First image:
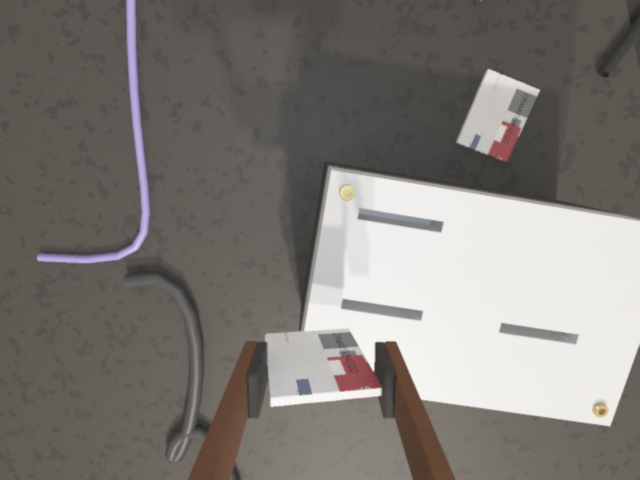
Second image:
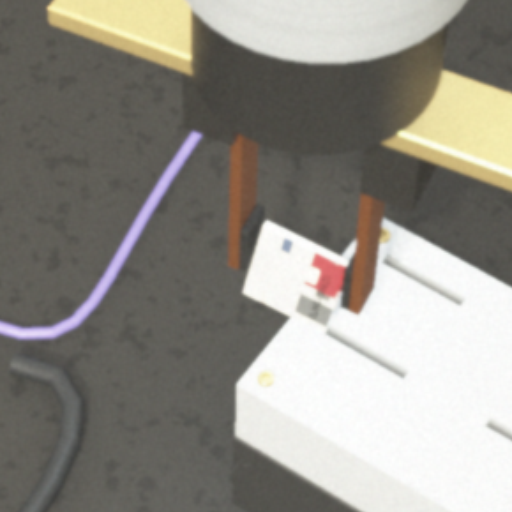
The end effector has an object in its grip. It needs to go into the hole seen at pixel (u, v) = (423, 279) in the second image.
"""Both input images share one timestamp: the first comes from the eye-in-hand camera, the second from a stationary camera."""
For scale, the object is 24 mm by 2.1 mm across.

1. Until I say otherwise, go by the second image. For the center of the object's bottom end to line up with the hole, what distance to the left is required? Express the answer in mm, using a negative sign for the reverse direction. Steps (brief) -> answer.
Leading end at (285, 310), hole at (423, 279)
Gap along the axis ≈ 9.7 mm
Pushed straight in, it lands at (283, 330)
Its miss has a component of 133.7 px to the left
Scale that way ≈ 3.72 px/mm
Offset = 133.7 / 3.72 = 35.9 mm
Answer: -35.9
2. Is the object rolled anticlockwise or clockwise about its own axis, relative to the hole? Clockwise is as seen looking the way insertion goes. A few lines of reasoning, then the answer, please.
Across its leading end, its midline runs from (244, 290) to (325, 330)
Matched to the hole, that would run from (248, 284) to (322, 335)
So it's rolled about 9° anticlockwise
Answer: anticlockwise
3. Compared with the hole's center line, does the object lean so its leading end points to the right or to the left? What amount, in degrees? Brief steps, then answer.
Leading end at (285, 310)
30 mm back along its center line: (306, 248)
If it were straight, that would be at (288, 243)
The difference has a component of 17.9 px to the right
At about 3.98 px/mm, that's 17.9 / 3.98 = 4.5 mm
Its tail end leans asin(4.5 / 30) = 9° that way, so its leading end points to the left
Answer: 9° left
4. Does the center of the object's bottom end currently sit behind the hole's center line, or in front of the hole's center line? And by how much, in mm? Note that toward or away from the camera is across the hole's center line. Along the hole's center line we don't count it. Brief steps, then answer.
The second image: leading end at (285, 310), hole at (423, 279)
The first image: leading end at (307, 334), hole at (400, 220)
Let g be the gap along the axis, d the offset away from the second image's camera, and s the offset to the right in the second image
s ≈ -35.9 mm
In the second image it looks -12.9 mm out along the axis: 0.58 g + 0.82 d + 0.04 s = -12.9
In the first image it looks 1.2 mm out along the axis: 0.26 g - 0.82 d + 0.51 s = 1.2
Solving: g = 9.6 mm, d = -20.8 mm
Answer: 20.8 mm in front
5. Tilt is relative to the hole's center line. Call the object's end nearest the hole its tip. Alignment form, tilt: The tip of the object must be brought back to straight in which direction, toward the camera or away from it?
The tip must be brought back 2° toward the camera.
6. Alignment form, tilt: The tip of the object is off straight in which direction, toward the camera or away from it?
The tip is off straight by 2° away from the camera.
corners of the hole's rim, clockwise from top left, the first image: (359, 207), (444, 221), (441, 232), (357, 219)
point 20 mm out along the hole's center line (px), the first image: (417, 234)
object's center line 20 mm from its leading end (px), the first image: (318, 368)
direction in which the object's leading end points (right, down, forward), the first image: [-0.16, -0.19, 0.97]
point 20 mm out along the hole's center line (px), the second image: (430, 236)
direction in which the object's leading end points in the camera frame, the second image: [-0.12, 0.43, 0.90]
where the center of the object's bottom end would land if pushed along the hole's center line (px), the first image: (308, 320)
